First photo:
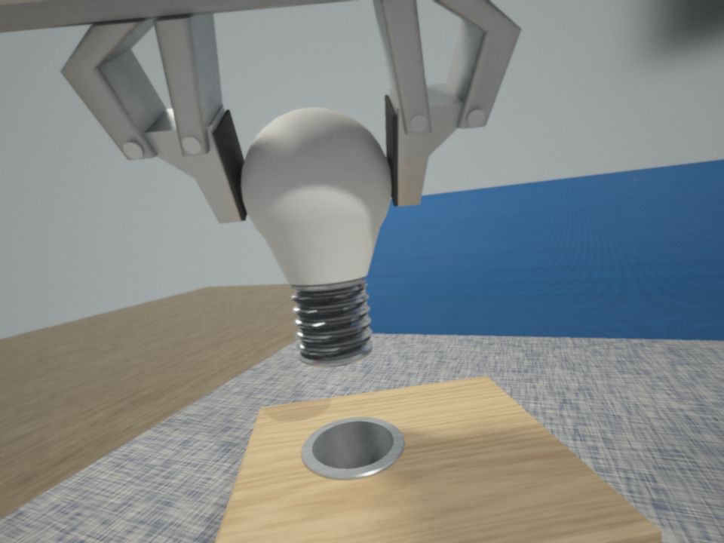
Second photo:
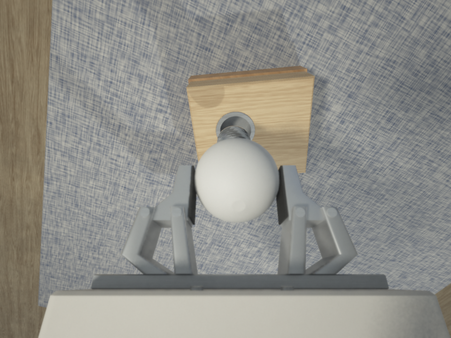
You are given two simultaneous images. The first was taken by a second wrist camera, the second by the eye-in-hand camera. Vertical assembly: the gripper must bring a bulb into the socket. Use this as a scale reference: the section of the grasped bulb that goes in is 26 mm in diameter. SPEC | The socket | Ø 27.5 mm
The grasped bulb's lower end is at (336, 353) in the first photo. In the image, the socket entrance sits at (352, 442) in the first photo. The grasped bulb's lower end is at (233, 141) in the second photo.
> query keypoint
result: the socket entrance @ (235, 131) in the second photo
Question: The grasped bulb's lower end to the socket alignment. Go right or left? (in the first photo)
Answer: right
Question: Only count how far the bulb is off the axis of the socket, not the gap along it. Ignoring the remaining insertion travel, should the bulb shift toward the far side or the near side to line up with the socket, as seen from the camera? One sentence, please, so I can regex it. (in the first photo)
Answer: It should shift toward the near side.
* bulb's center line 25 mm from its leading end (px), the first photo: (328, 280)
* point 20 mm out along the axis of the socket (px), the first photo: (346, 386)
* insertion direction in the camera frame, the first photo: [0.10, 0.99, 0.12]
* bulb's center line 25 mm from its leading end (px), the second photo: (234, 155)
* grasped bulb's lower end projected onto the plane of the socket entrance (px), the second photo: (232, 127)
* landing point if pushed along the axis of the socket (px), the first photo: (345, 437)
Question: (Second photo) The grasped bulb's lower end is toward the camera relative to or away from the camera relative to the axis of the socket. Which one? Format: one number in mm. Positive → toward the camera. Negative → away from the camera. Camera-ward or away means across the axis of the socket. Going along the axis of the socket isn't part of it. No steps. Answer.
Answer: +3.9
